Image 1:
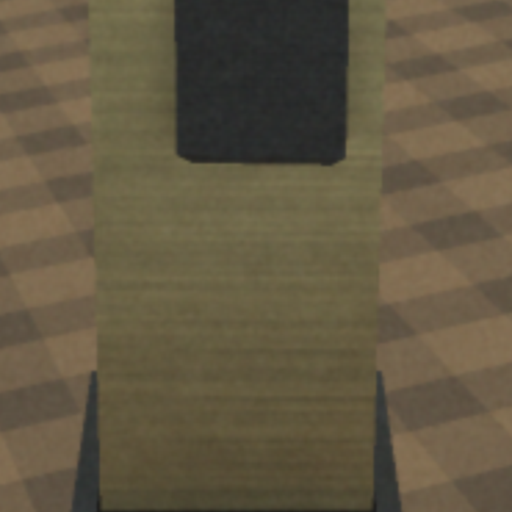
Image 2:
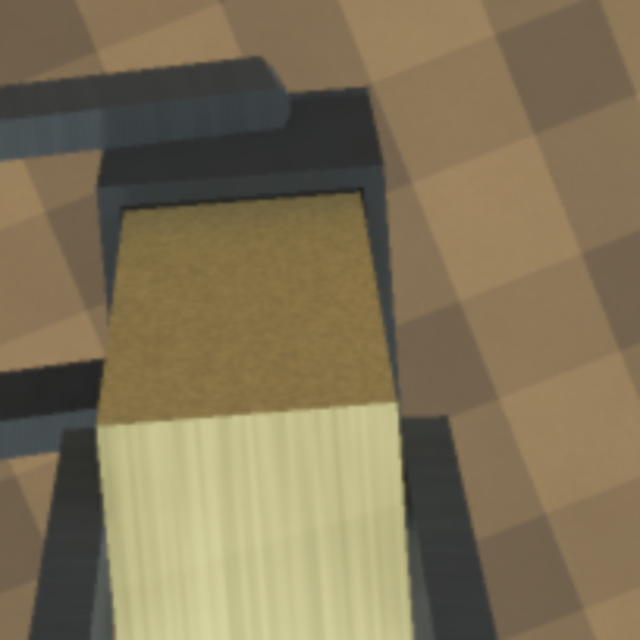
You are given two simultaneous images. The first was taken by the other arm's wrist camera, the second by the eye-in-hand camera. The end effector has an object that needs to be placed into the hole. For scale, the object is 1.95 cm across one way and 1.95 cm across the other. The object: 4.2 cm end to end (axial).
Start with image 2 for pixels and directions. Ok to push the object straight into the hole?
Yes. It's lined up and straight, so guide it straight in.
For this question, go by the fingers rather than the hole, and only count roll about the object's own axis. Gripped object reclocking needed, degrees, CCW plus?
-2.8°
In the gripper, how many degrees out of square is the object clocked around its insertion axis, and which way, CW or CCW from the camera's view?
2.8° CCW
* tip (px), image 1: (236, 442)
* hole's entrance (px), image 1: (236, 444)
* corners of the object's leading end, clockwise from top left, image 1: (115, 381), (357, 382), (372, 510), (100, 510)
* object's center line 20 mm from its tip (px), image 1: (236, 200)
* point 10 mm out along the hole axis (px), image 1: (236, 326)
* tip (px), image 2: (251, 312)
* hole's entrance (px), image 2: (251, 311)
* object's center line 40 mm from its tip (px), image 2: (257, 540)
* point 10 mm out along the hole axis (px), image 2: (252, 358)
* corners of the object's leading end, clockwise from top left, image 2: (124, 211), (360, 192), (375, 411), (144, 429)
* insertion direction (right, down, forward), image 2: [-0.04, -0.20, 0.98]
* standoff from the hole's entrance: 0.2 mm
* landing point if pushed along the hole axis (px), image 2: (251, 311)
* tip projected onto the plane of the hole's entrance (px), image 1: (236, 444)
